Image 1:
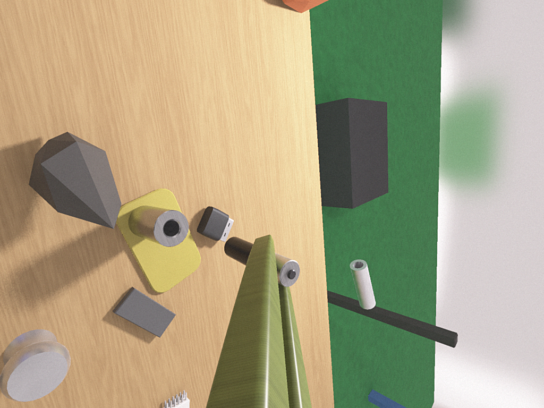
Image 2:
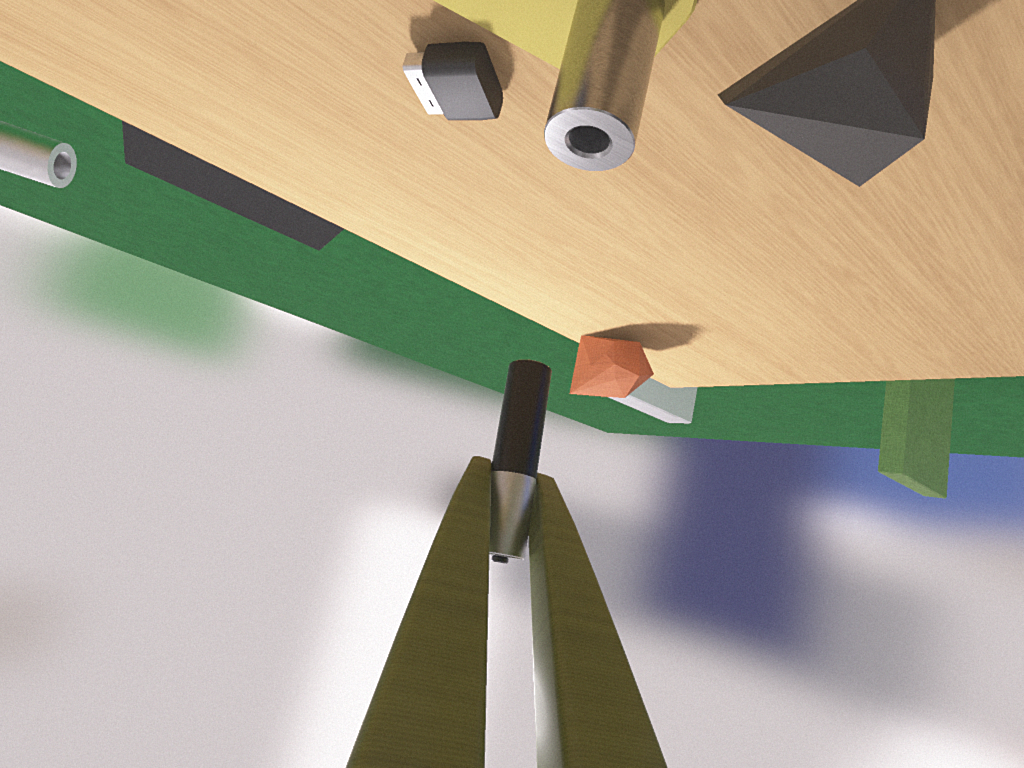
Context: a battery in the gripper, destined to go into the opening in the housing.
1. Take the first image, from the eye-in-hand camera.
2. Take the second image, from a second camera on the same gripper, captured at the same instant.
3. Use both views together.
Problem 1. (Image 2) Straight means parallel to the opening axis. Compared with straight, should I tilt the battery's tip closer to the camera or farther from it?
Closer to the camera.
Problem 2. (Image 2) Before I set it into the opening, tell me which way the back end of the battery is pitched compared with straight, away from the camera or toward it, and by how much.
Toward the camera by 8°
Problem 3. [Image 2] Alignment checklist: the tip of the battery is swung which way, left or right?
left
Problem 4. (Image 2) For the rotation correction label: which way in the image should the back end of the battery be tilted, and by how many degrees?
Left, 4°
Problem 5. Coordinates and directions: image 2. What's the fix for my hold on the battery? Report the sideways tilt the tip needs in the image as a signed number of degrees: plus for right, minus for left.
4°
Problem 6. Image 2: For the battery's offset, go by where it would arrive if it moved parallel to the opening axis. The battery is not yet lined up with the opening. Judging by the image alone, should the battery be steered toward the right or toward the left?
Toward the right
